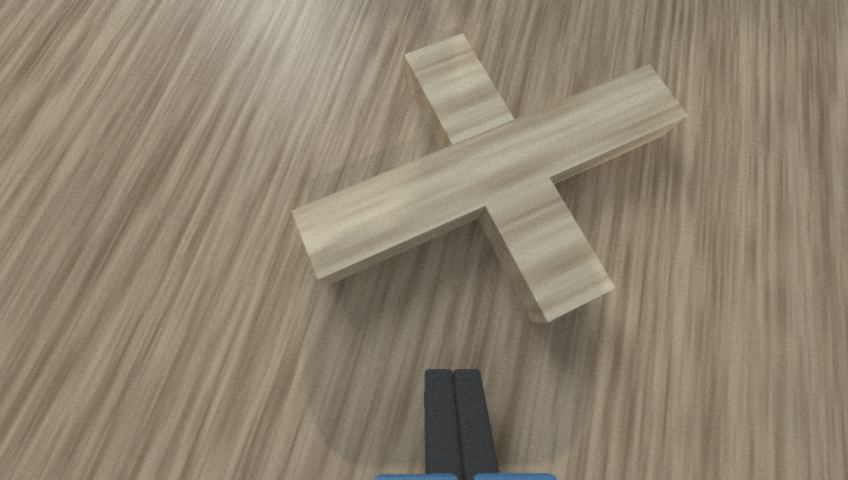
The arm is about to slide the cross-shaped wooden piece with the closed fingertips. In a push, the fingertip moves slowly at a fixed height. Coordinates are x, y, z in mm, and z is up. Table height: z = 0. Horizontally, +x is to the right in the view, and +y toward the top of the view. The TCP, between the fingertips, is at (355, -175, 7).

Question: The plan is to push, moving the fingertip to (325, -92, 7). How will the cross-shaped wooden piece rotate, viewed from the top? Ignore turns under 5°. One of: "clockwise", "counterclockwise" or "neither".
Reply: clockwise
